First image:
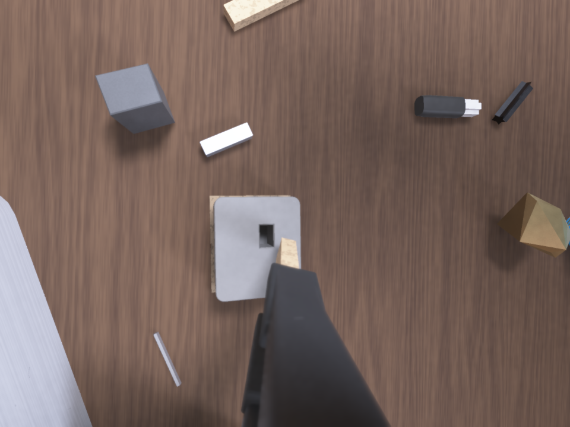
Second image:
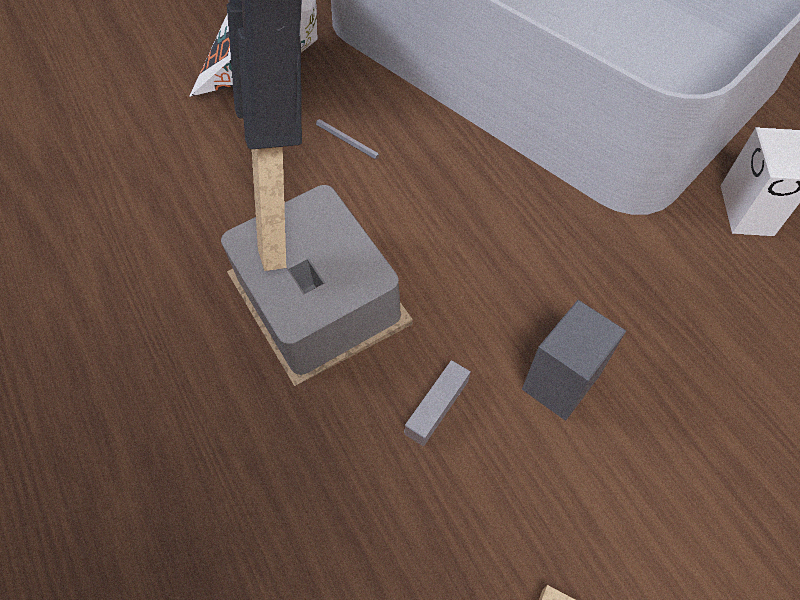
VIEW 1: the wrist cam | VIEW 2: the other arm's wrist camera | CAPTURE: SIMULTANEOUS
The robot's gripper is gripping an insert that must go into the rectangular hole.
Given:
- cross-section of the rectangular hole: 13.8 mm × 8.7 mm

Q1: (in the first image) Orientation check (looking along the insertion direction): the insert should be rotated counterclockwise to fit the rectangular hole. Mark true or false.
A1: True
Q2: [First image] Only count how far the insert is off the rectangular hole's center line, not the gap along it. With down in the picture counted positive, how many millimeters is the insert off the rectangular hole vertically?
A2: 7.3 mm
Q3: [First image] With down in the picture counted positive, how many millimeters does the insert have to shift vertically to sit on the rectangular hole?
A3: -7.3 mm
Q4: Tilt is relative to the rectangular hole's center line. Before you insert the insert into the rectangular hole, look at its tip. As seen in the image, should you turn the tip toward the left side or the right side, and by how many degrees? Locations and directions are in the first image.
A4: The left side, 15 degrees
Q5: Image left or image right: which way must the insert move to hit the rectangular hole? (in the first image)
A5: Image left
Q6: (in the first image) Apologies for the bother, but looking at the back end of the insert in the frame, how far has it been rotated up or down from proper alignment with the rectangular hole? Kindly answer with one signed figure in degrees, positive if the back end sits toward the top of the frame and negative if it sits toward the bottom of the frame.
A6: -13°
